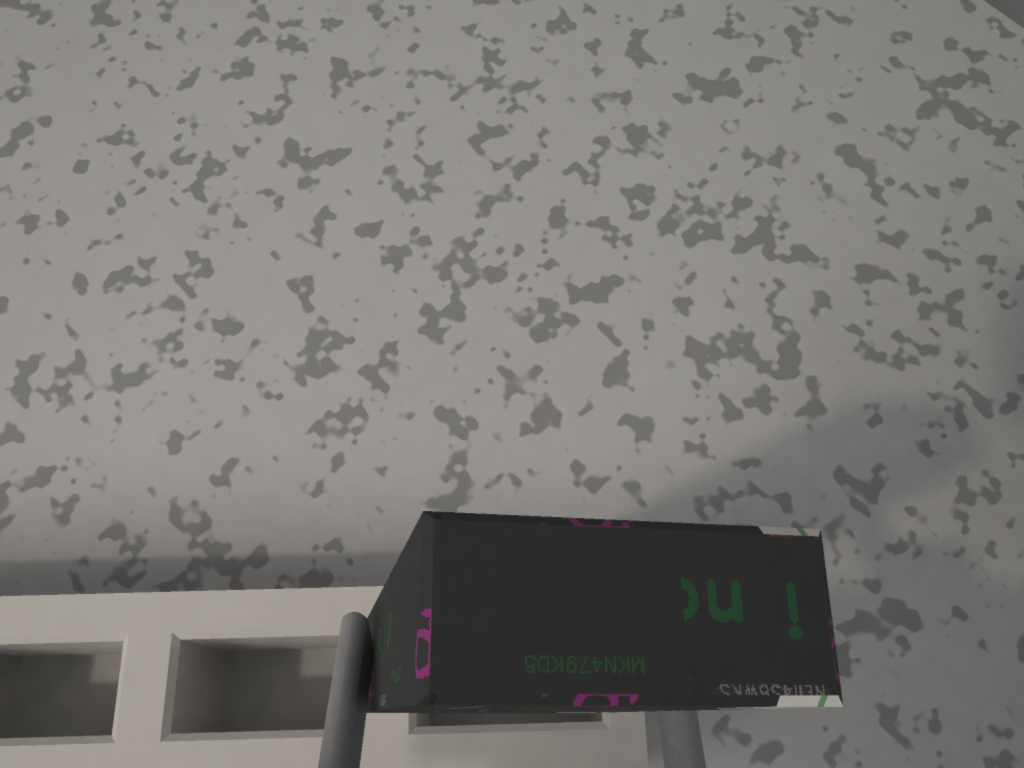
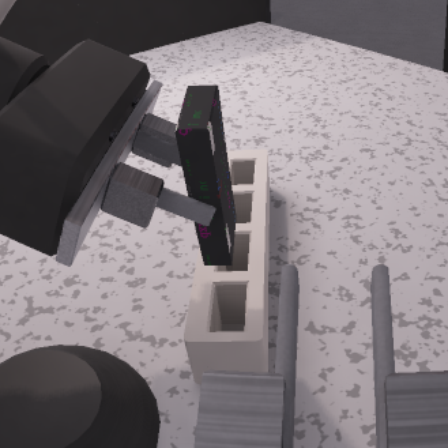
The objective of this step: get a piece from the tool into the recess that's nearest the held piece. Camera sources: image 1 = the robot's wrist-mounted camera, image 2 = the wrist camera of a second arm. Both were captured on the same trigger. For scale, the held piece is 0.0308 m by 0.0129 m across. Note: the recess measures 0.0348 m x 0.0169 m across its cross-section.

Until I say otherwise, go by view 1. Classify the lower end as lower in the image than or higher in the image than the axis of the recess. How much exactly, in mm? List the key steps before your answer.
Lower end at x=465, y=667, recess at x=508, y=676
Gap along the axis ≈ 35.6 mm
Pushed straight in, it lands at x=475, y=678
Its miss has a component of 2.1 px down in the image
Scale that way ≈ 5.57 px/mm
Offset = 2.1 / 5.57 = 0.4 mm
Answer: 0.4 mm lower

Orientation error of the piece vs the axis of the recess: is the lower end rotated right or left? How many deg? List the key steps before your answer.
Lower end at x=465, y=667
50 mm back along its center line: x=545, y=640
If it were straight, that would be at x=440, y=639
The difference has a component of 104.6 px right
At about 10.16 px/mm, that's 104.6 / 10.16 = 10.3 mm
Its tail end leans asin(10.3 / 50) = 12° that way, so its lower end points left
Answer: 12° left

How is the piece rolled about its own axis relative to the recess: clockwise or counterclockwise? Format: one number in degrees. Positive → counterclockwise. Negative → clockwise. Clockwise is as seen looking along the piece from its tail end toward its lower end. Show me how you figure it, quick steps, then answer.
Across its lower end, its midline runs from x=465, y=708 to x=466, y=628
Matched to the recess, that would run from x=466, y=708 to x=465, y=628
So it's rolled about 2° clockwise
Answer: -2

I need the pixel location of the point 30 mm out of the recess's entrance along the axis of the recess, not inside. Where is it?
x=507, y=667

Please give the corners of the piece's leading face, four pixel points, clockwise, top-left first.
x=370, y=626, x=559, y=630, x=560, y=708, x=365, y=707

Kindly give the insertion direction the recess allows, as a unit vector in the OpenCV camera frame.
[0.00, 0.36, 0.93]

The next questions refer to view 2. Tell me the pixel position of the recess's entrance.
x=228, y=305

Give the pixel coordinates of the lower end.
x=221, y=241

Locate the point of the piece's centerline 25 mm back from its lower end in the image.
x=213, y=203

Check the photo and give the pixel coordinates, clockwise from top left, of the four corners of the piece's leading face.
x=212, y=219, x=235, y=218, x=230, y=265, x=206, y=265

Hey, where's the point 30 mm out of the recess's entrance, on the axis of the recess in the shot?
x=221, y=258

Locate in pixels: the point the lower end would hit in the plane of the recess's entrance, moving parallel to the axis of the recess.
x=228, y=296

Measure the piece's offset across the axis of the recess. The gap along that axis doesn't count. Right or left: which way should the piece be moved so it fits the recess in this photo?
left
